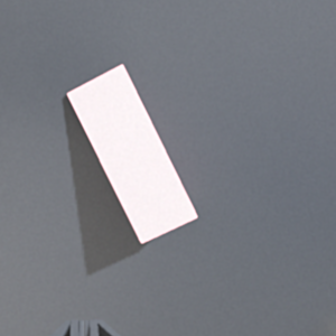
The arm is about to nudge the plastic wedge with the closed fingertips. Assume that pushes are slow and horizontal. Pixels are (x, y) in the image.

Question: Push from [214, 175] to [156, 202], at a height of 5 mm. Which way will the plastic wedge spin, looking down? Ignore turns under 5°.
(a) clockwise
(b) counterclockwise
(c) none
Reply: a
